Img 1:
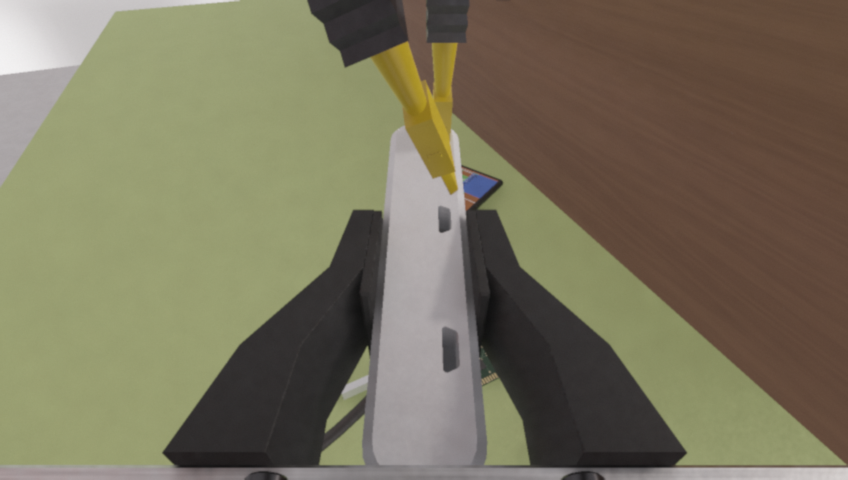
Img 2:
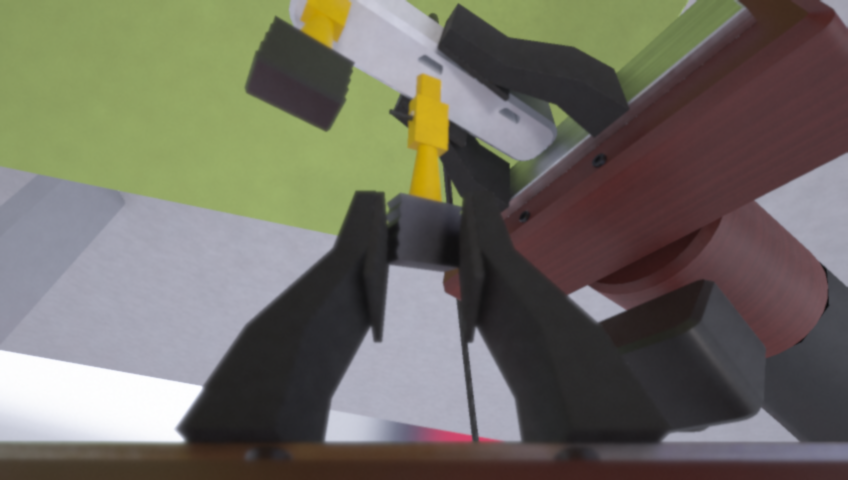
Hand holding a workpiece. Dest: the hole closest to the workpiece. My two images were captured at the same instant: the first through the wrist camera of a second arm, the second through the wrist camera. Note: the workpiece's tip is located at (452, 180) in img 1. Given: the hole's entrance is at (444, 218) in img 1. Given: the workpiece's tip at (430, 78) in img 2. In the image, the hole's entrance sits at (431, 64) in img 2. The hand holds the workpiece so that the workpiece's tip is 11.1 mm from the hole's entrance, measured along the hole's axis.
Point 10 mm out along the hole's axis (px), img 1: (446, 187)
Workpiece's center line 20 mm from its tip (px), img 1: (421, 115)
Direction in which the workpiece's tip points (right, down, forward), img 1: [0.34, 0.45, 0.82]
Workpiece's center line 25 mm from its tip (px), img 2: (427, 156)
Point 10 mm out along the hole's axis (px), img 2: (431, 81)
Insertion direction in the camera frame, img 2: [0.01, -0.80, 0.60]
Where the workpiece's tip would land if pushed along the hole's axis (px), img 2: (430, 58)
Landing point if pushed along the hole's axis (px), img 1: (449, 215)
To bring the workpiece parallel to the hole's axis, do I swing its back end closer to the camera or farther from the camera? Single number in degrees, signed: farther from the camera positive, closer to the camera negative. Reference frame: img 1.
13
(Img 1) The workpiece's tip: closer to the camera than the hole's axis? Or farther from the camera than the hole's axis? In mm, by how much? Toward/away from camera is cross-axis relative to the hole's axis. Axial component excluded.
1.3 mm farther
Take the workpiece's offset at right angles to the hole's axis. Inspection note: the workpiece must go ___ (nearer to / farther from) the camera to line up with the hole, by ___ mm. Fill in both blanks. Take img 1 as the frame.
Nearer to, 1.3 mm
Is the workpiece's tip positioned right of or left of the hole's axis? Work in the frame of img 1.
Right
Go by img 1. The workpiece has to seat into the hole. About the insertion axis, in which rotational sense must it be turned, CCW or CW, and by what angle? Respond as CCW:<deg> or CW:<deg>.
CW:5
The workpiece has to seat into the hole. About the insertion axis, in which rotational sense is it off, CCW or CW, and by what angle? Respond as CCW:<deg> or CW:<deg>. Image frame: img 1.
CCW:5
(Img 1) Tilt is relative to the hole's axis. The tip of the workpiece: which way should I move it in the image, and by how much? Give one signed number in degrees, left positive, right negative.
19°
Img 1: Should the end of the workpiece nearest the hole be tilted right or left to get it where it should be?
left
